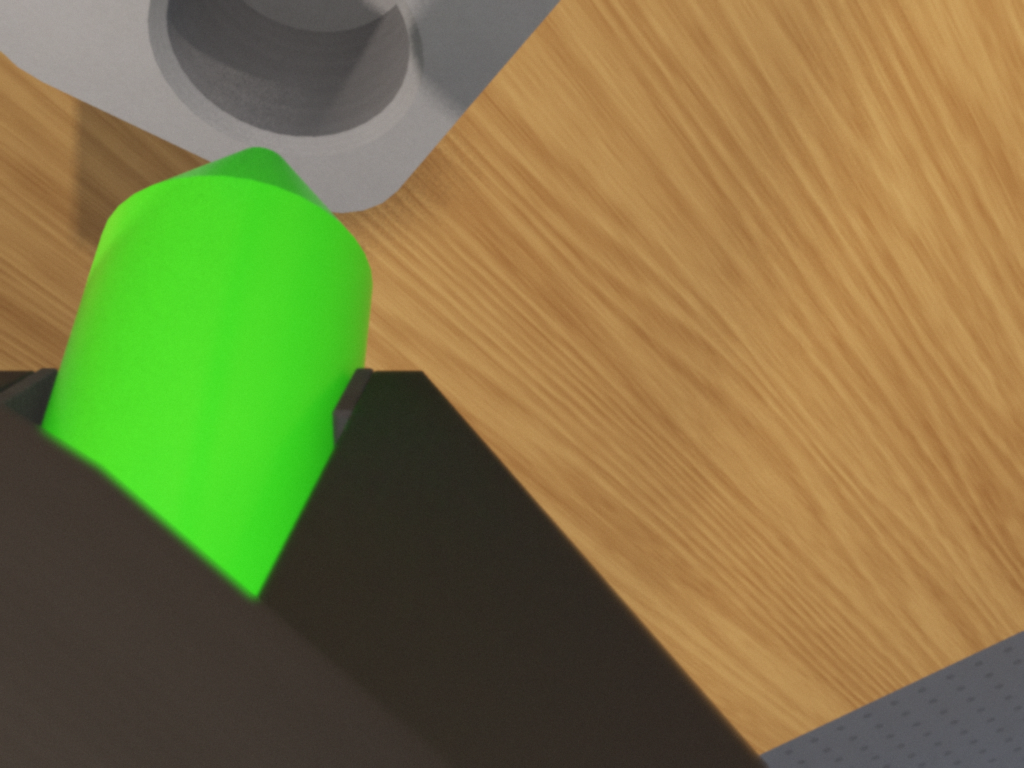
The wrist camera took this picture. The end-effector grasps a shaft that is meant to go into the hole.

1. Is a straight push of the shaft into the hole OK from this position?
Yes. It's lined up and straight, so push it straight in.
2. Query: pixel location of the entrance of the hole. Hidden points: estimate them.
(287, 52)
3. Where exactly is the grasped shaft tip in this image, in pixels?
(261, 167)
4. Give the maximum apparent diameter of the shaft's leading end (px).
54
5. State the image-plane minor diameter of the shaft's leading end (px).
38
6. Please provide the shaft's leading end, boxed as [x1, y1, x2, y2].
[234, 146, 288, 186]
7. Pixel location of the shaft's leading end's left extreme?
(234, 160)
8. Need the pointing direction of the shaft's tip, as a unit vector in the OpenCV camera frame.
[0.00, -0.80, 0.60]
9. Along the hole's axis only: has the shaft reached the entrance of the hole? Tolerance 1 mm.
No
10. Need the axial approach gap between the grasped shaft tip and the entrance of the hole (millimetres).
22.8
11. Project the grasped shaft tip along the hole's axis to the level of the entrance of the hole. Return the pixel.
(285, 51)
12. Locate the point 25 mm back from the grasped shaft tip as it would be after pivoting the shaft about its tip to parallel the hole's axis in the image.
(229, 325)
